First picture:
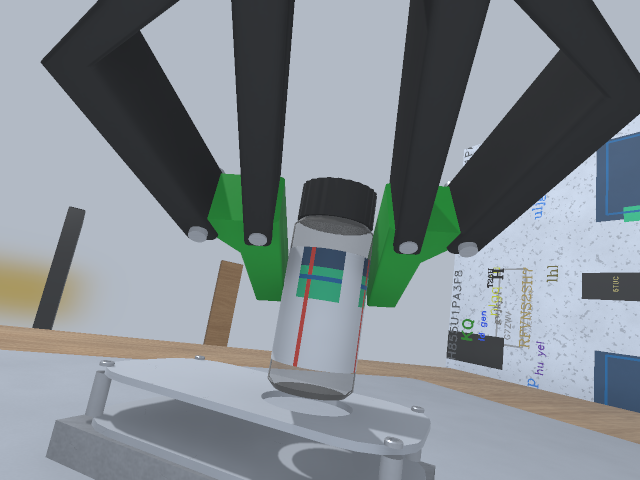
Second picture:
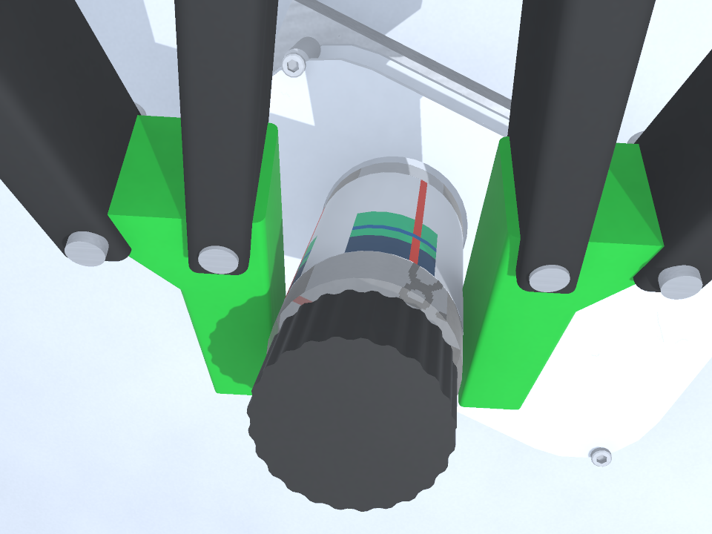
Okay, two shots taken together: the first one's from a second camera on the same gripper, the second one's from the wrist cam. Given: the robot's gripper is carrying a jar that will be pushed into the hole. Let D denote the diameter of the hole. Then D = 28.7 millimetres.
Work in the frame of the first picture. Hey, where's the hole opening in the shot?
(307, 402)
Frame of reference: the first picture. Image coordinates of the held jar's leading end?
(309, 390)
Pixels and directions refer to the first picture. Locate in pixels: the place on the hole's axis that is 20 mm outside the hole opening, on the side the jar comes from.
(317, 336)
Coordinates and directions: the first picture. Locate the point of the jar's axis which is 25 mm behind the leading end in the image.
(321, 308)
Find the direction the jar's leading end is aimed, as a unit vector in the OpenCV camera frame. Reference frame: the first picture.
[-0.16, 0.97, -0.20]
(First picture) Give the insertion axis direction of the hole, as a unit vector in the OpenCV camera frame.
[-0.16, 0.97, -0.20]
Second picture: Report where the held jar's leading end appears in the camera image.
(392, 225)
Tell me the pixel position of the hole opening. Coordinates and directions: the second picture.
(393, 226)
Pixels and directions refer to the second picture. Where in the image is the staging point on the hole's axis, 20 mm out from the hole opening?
(384, 270)
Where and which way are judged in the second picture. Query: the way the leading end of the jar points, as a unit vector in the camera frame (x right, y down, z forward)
[0.12, -0.42, 0.90]
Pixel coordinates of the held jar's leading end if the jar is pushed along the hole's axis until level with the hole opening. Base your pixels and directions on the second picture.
(394, 218)
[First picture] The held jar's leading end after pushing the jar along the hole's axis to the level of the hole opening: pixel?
(307, 403)
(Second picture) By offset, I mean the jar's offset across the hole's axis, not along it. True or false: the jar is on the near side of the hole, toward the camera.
True
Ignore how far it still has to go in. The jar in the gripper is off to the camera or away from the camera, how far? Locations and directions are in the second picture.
To the camera, 1.7 mm.
